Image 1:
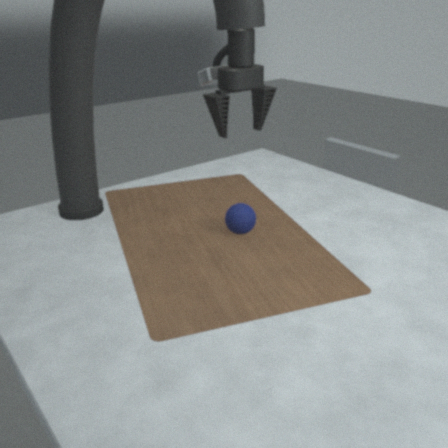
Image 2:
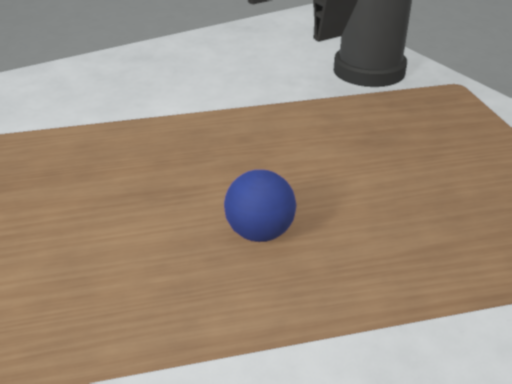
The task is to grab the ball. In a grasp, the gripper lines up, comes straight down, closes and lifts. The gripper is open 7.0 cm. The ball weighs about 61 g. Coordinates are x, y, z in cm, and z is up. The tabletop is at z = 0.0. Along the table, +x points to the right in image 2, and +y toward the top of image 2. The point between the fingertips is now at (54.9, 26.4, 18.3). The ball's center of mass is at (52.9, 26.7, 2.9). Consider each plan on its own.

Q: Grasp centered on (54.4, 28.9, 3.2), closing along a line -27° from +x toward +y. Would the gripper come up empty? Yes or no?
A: Yes

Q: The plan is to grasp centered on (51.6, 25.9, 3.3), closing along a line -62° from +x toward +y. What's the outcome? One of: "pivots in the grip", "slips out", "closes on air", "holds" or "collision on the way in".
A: holds

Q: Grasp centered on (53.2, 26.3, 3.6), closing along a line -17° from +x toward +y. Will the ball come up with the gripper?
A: Yes.

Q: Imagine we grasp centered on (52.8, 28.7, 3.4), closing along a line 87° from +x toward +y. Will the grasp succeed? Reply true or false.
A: false

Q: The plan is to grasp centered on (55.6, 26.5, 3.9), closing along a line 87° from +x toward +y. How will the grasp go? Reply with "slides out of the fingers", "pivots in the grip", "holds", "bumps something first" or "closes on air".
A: slides out of the fingers

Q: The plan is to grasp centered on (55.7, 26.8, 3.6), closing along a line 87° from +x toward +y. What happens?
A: It slips out as the fingers close.
